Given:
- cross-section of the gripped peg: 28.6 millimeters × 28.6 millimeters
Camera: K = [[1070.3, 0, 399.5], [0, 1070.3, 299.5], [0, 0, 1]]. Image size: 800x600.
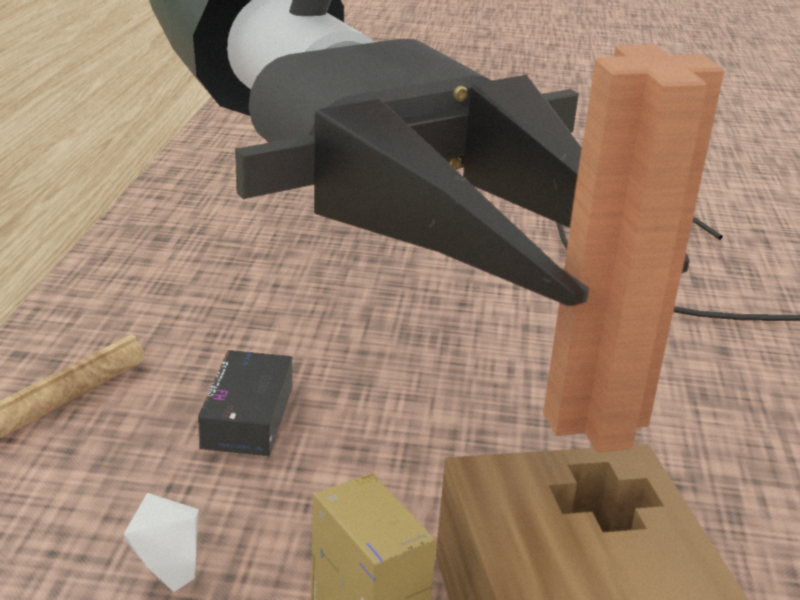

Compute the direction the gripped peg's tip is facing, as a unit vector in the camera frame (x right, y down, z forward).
[-0.05, 0.86, 0.51]
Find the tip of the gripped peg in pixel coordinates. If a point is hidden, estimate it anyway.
(595, 421)
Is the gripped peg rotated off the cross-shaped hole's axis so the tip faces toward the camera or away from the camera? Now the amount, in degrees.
away, 2 degrees
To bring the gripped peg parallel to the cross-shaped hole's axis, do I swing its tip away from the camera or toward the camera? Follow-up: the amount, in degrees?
toward, 2 degrees
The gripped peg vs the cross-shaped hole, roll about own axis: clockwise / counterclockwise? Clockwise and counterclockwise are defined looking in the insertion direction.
counterclockwise
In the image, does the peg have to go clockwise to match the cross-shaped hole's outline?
Yes.
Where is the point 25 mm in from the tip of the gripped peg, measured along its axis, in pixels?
(608, 349)
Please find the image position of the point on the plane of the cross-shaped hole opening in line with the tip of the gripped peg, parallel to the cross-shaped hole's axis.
(586, 472)
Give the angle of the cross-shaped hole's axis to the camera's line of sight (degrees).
53 degrees
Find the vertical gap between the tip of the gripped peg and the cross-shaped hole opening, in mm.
18.6 mm
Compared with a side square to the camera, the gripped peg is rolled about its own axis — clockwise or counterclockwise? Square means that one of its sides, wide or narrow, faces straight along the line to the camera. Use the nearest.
counterclockwise
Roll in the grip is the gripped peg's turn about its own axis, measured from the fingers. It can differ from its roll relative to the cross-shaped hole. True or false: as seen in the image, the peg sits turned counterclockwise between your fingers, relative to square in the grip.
False
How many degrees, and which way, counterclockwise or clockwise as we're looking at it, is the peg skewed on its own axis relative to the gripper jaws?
19 degrees clockwise
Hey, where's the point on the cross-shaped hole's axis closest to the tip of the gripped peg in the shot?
(615, 443)
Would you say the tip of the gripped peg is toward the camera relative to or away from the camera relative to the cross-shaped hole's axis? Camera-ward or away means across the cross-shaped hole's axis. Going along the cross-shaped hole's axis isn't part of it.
away
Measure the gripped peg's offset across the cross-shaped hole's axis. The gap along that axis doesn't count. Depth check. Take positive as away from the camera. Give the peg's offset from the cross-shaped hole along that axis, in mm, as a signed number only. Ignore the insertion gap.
+9.0
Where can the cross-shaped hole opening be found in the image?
(605, 495)
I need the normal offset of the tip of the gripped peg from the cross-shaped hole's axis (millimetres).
11.2 mm
